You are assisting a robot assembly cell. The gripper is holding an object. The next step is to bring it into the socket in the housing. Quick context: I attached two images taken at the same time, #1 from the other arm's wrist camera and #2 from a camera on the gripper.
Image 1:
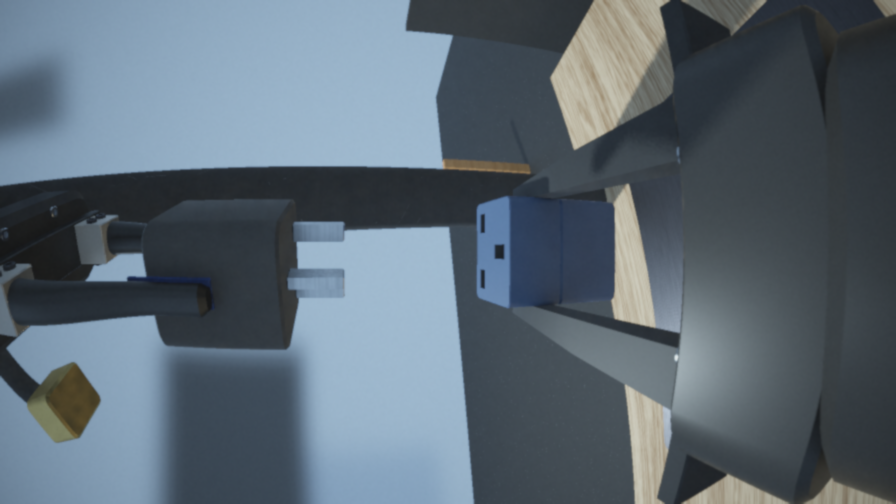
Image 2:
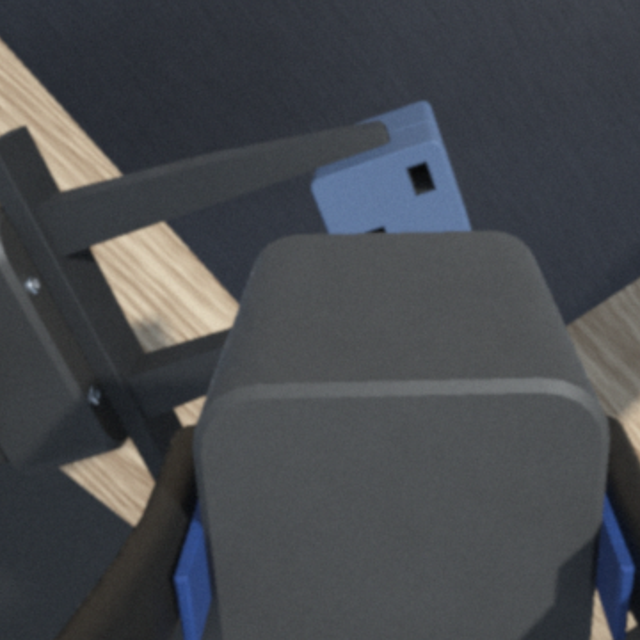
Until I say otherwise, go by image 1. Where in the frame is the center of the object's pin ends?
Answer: (344, 270)
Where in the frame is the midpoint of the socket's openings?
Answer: (491, 251)
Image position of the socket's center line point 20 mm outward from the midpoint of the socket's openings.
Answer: (439, 251)
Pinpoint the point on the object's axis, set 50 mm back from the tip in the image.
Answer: (206, 269)
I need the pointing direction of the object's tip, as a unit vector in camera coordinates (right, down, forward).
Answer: [0.97, 0.00, 0.24]
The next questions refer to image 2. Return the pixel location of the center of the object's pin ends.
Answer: (394, 305)
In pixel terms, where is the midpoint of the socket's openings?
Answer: (398, 231)
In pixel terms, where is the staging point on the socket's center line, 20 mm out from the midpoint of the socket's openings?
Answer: (400, 263)
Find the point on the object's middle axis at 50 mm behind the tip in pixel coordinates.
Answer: (400, 478)
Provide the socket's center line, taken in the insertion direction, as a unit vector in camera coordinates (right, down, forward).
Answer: [-0.01, -0.36, 0.93]
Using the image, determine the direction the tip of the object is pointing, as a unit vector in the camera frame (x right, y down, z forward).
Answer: [-0.01, -0.36, 0.93]
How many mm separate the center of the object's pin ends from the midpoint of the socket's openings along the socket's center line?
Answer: 53.8 mm
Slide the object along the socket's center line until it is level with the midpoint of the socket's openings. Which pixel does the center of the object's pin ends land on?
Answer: (390, 208)
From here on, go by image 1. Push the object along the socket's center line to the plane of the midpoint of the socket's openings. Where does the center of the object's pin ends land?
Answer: (491, 268)
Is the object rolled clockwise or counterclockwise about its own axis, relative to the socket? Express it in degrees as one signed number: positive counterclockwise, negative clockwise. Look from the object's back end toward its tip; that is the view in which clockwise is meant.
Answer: -18
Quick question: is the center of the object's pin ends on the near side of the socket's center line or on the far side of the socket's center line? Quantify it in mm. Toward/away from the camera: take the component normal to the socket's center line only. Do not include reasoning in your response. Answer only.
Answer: Far side, 0.4 mm
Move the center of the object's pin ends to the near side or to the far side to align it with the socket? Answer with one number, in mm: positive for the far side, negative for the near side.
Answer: -0.4
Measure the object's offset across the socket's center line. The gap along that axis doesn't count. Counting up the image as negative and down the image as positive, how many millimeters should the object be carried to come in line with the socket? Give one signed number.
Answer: -6.3 mm
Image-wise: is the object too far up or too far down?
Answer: Too far down
